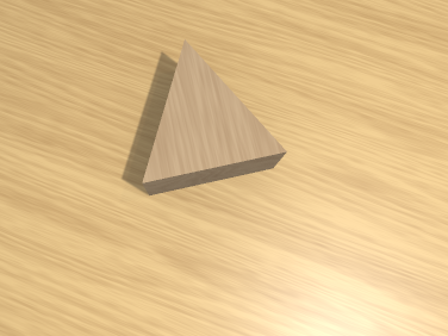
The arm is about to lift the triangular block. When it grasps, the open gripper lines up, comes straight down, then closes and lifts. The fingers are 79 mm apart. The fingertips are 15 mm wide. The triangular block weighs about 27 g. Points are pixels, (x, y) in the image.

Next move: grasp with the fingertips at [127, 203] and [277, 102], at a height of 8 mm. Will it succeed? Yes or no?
Yes
